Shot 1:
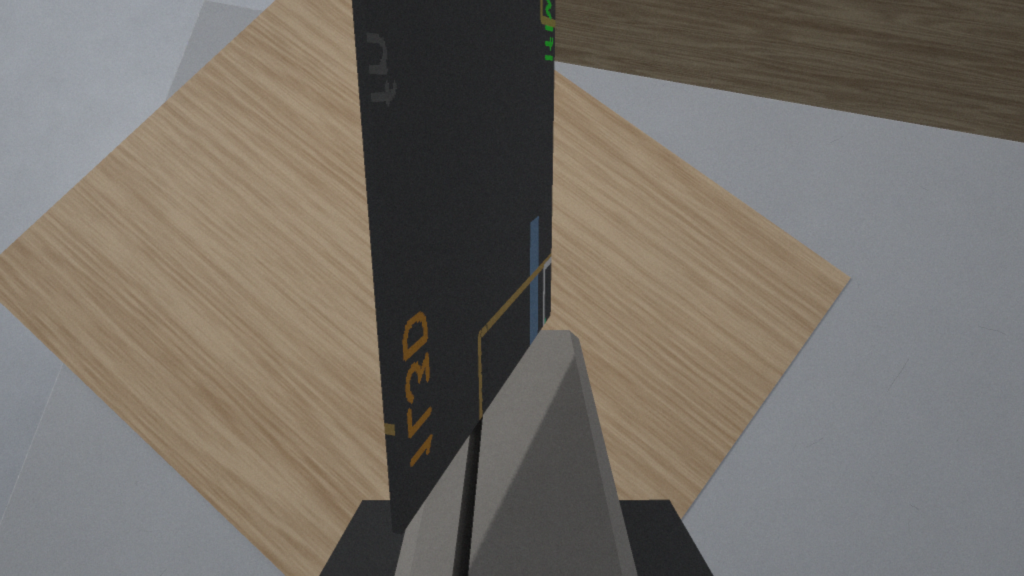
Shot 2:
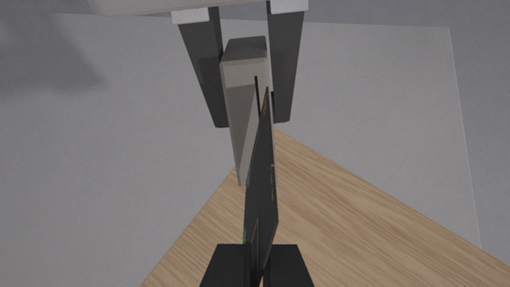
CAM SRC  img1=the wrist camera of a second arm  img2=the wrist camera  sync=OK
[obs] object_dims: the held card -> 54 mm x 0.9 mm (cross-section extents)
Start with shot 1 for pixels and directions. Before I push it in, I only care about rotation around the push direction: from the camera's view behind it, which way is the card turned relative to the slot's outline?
Clockwise

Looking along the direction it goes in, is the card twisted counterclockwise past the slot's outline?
No.

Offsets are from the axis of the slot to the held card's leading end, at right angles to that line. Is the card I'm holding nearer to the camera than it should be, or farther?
It's farther than it should be.

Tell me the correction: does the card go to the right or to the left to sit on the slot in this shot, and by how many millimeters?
To the left, 3 millimeters

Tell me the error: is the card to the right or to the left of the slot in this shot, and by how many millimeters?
To the right, 3 millimeters

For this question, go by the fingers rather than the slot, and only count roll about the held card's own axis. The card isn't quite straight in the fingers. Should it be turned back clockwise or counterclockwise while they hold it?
It should be turned back counterclockwise, 11 degrees.
